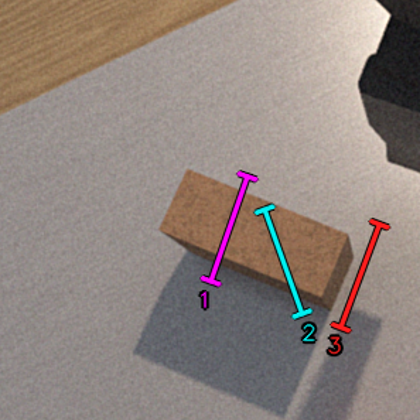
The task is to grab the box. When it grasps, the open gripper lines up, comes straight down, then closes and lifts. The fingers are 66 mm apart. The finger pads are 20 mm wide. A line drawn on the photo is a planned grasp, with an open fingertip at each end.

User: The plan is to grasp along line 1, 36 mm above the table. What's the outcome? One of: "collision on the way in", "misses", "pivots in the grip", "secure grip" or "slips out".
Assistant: secure grip
